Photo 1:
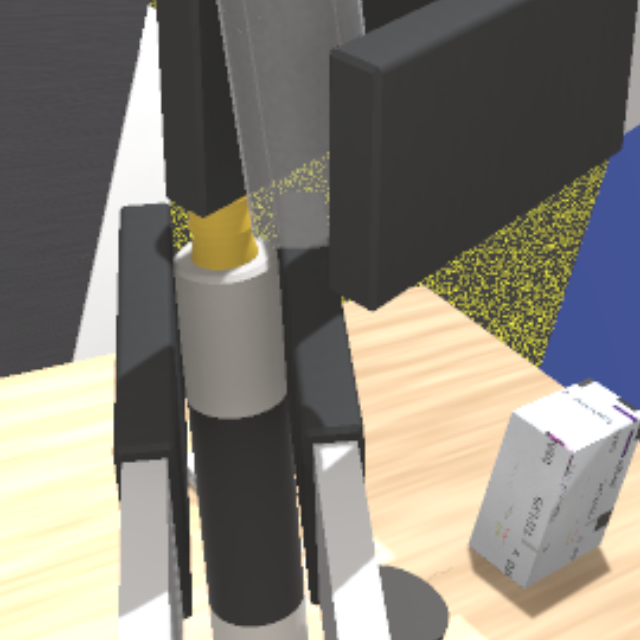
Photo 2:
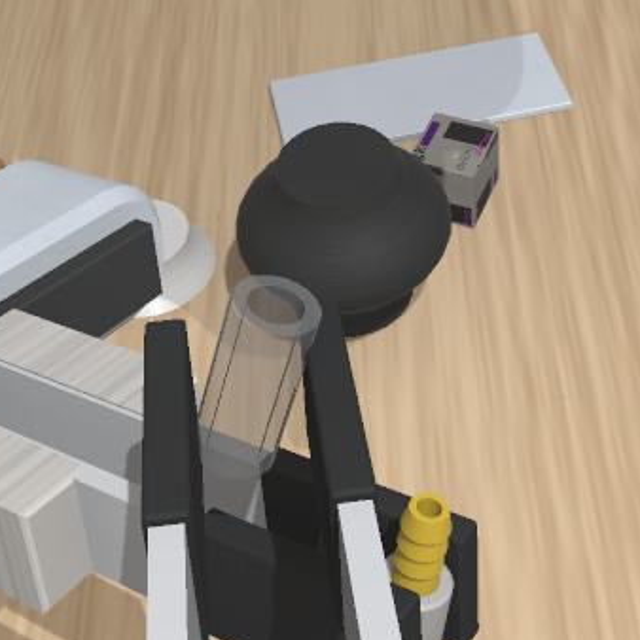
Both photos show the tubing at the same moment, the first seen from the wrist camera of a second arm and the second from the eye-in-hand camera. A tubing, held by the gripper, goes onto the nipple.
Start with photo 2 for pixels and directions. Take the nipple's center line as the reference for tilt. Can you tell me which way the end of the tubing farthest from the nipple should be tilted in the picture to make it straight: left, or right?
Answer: Left

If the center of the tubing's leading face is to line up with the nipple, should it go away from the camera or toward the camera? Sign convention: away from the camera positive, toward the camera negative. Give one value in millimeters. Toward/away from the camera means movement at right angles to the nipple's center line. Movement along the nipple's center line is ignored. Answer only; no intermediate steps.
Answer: -5.4

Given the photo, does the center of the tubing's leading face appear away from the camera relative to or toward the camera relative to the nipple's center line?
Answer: away

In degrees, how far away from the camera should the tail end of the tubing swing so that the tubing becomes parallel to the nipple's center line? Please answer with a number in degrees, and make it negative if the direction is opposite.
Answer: +1

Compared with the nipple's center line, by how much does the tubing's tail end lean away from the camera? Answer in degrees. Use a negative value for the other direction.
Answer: -1
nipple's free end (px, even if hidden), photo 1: (212, 131)
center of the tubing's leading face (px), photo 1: (321, 225)
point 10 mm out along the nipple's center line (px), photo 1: (204, 42)
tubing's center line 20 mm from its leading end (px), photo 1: (289, 6)
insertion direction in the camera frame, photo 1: [0.06, 0.94, 0.35]
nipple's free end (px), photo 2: (429, 507)
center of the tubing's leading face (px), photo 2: (233, 448)
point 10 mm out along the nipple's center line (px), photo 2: (439, 456)
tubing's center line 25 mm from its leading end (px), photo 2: (272, 317)
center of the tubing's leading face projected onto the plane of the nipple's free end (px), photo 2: (232, 455)
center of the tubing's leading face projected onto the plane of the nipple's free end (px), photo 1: (322, 238)
